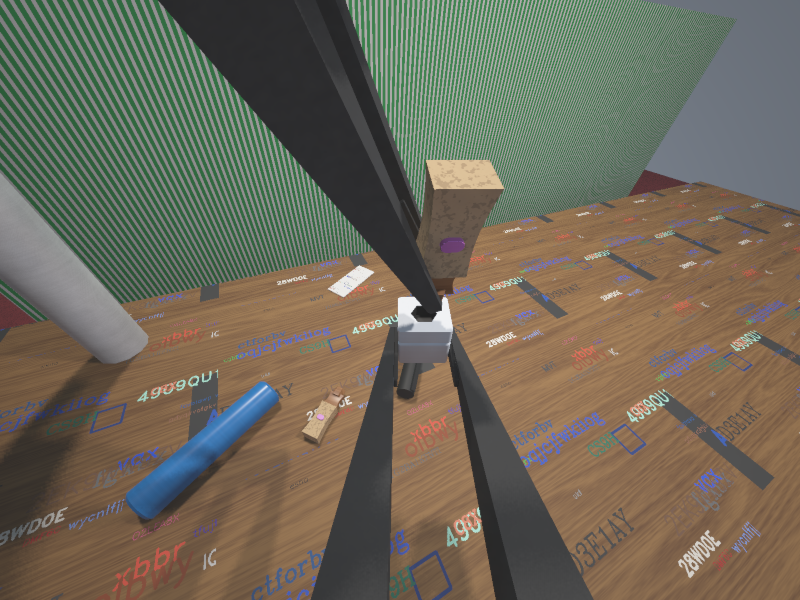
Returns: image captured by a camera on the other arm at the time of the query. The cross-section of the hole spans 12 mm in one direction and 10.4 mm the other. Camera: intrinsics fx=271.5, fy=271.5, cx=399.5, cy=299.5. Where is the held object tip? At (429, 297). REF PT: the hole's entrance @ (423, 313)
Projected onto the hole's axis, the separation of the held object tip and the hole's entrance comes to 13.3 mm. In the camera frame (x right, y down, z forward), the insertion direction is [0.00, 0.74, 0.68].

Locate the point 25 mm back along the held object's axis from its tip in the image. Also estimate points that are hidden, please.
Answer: (441, 254)
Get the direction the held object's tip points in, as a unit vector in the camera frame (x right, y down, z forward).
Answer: [-0.06, 0.55, 0.83]
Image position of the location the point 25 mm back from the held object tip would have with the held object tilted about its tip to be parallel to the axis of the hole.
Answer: (434, 242)
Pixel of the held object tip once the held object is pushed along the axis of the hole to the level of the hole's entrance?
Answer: (427, 320)
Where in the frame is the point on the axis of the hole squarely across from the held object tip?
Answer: (425, 290)
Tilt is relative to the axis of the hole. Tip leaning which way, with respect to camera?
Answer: Away from the camera.
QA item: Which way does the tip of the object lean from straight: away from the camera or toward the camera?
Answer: The tip leans 13° away from the camera.
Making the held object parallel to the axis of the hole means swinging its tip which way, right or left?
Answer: Right
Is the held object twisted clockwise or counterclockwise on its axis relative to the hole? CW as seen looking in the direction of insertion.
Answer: Counterclockwise
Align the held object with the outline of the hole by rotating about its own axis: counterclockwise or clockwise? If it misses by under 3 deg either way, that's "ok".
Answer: Clockwise
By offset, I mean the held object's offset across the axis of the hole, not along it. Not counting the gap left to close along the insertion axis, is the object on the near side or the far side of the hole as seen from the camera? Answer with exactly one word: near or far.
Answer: near
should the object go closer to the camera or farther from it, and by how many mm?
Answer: farther from the camera, 4.0 mm
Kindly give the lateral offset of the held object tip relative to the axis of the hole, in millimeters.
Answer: 4.3
